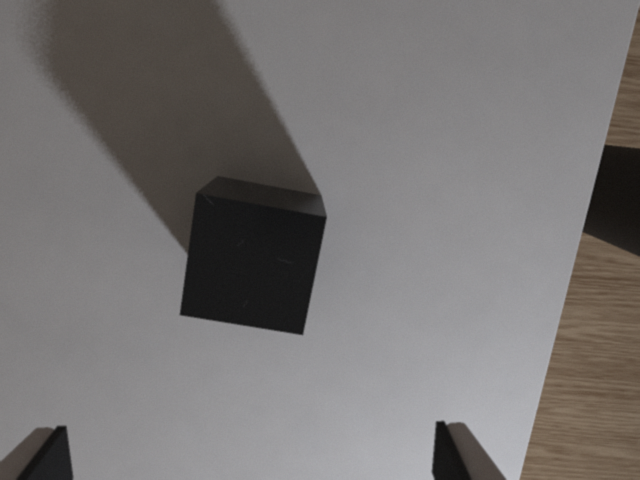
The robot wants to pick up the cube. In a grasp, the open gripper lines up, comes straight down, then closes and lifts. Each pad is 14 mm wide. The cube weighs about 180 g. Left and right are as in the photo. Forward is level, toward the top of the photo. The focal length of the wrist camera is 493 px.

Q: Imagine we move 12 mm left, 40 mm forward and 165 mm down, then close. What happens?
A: It slips out as the fingers close.

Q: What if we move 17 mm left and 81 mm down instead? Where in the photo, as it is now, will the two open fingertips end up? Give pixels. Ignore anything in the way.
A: (120, 310) and (334, 309)
